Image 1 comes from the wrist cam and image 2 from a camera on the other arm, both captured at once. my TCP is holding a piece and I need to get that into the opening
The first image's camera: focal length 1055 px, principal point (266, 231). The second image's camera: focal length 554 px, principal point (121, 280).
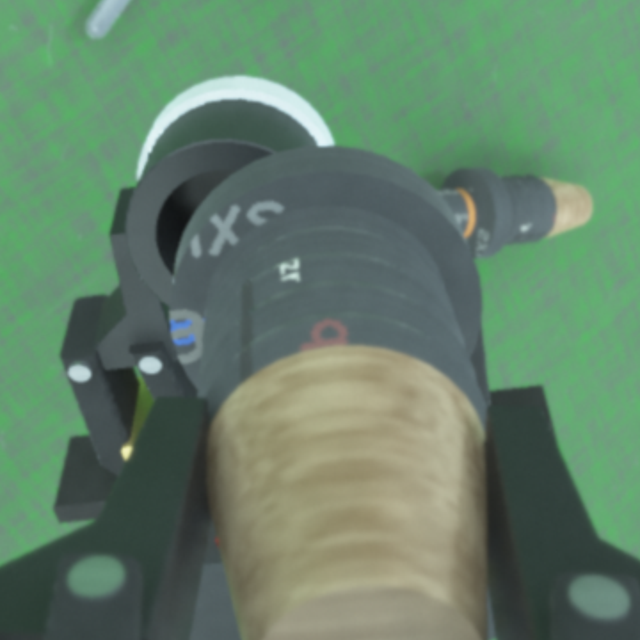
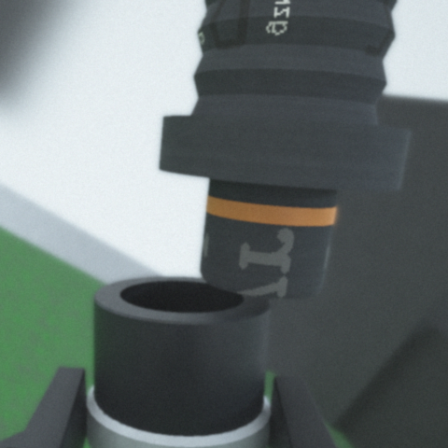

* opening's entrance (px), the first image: (227, 237)
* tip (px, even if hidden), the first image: (315, 226)
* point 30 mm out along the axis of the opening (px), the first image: (210, 324)
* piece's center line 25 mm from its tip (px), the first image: (323, 297)
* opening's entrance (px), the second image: (181, 295)
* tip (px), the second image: (258, 282)
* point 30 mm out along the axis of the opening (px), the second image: (186, 143)
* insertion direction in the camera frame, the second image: [-0.01, 0.97, 0.24]
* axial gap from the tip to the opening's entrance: 3.0 mm
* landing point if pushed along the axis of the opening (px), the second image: (257, 296)
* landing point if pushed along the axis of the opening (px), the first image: (315, 219)
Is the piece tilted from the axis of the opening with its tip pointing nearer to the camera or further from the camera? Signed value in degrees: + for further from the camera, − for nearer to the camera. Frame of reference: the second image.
+0.1
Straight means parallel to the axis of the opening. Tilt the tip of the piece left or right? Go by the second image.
Right
